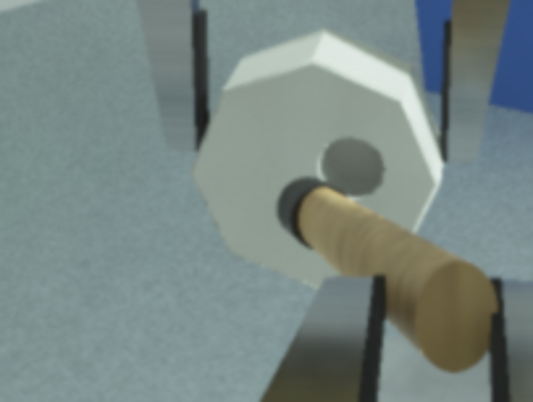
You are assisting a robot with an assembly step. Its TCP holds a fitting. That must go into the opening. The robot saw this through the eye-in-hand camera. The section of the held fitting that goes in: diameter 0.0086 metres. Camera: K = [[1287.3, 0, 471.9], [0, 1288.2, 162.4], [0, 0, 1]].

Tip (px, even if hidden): x=306, y=206
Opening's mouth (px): x=351, y=168
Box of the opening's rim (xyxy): [319, 138, 383, 198]
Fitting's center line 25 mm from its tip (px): x=355, y=242
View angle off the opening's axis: 24 degrees
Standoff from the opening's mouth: 1.84 cm
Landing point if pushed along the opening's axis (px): x=324, y=155

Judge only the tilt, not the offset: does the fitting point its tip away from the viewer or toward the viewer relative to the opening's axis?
Away

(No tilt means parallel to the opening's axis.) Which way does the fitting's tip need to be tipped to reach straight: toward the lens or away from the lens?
Toward the lens, by 21°.

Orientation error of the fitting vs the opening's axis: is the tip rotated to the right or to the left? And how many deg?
16 degrees left

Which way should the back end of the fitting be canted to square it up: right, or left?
It should be canted left.
